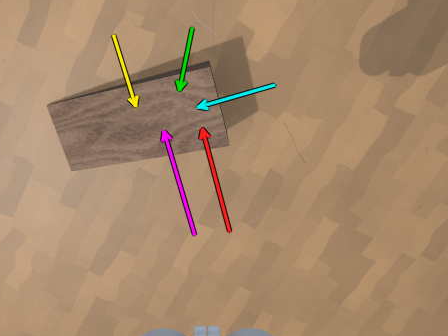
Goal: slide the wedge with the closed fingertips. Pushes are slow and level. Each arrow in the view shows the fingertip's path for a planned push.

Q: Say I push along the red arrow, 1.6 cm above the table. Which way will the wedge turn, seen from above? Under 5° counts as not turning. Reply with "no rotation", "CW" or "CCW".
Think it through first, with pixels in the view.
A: The push goes from (229, 230) to (202, 129).
In the view, it goes mostly up.
The center of mass is at (158, 115).
The push's line passes right of the center of mass.
Pushing up, right of the center of mass, turns it counterclockwise.
Answer: CCW
